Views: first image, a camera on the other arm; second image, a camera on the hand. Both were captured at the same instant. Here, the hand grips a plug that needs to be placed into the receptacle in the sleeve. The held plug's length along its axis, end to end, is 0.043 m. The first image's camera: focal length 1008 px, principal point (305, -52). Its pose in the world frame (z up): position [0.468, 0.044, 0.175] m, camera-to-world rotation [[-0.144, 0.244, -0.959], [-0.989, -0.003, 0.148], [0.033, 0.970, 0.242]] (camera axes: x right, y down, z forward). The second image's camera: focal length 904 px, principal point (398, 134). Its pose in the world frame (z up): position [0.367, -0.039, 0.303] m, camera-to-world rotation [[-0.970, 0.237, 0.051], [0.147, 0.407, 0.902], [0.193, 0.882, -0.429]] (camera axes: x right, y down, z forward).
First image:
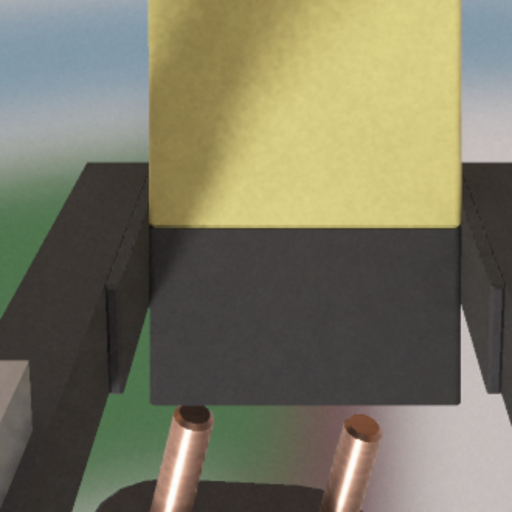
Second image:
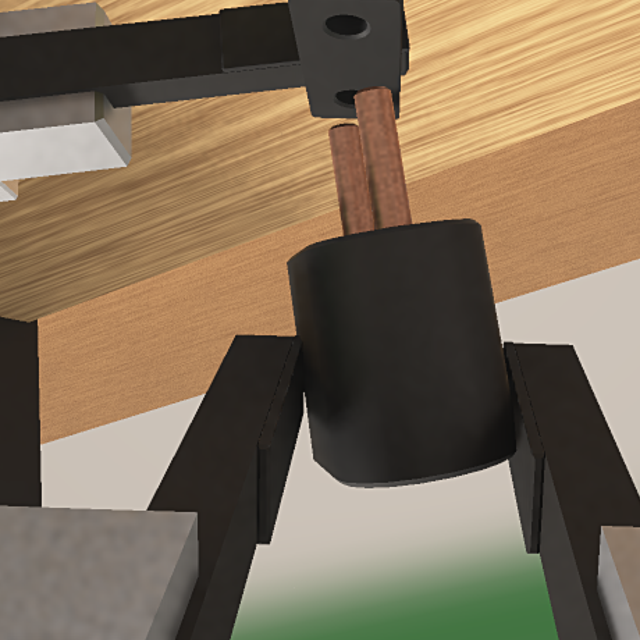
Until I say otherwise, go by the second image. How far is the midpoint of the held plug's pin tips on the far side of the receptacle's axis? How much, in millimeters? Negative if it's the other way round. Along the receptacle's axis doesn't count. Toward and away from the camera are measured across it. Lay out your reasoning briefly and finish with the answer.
The second image: tip at (356, 109), receptacle at (350, 66)
The first image: tip at (281, 418), receptacle at (305, 378)
Let g be the gap along the axis, d the offset away from the second image's camera, and s the offset to the right in the second image
s ≈ 1.1 mm
In the second image it looks 5.4 mm out along the axis: 0.88 g + 0.47 d = 5.4
In the first image it looks -2.6 mm across the axis (right is positive): -1.0 d - 0.07 s = -2.6
Solving: g = 4.8 mm, d = 2.5 mm
=> 2.5
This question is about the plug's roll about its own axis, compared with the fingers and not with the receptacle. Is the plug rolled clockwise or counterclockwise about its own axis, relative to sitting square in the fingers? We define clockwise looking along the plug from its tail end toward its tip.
clockwise
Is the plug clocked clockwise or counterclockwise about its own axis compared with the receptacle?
clockwise
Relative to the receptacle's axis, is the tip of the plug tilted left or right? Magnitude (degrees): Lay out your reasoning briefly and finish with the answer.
Tip at (356, 109)
30 mm back along its center line: (393, 348)
If it were straight, that would be at (343, 347)
The difference has a component of 52.0 px right
At about 8.52 px/mm, that's 52.0 / 8.52 = 6.1 mm
Its tail end leans asin(6.1 / 30) = 12° that way, so its tip points left
=> 12 deg left
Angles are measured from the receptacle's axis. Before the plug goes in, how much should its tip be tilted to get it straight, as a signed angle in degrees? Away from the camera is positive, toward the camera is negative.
+13°
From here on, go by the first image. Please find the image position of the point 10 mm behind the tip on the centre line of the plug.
(260, 496)
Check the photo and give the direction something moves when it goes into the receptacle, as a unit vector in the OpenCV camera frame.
[0.00, -1.00, -0.02]
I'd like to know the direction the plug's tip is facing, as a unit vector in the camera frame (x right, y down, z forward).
[0.23, -0.95, -0.21]
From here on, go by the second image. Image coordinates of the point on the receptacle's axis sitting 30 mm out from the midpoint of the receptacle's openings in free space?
(336, 300)
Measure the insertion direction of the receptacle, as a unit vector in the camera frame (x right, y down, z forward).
[0.03, -0.91, 0.41]
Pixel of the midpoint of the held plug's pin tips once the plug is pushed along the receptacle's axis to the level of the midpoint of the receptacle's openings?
(358, 75)
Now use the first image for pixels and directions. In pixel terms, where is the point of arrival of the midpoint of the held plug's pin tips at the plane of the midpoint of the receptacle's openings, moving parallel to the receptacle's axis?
(281, 374)
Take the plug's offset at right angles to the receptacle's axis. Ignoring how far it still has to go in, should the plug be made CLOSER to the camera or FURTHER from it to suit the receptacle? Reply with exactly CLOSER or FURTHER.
CLOSER
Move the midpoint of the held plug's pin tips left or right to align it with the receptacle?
right
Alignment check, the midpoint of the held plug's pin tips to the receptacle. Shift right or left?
right
